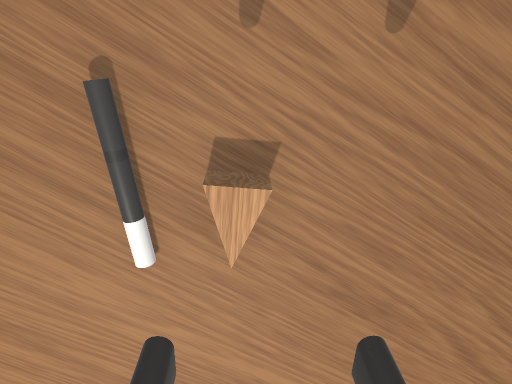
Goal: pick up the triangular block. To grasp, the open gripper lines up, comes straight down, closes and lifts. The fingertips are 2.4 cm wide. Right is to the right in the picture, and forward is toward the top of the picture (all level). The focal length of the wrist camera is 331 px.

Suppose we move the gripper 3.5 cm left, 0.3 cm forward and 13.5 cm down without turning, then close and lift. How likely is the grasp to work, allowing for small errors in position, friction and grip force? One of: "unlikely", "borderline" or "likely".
unlikely
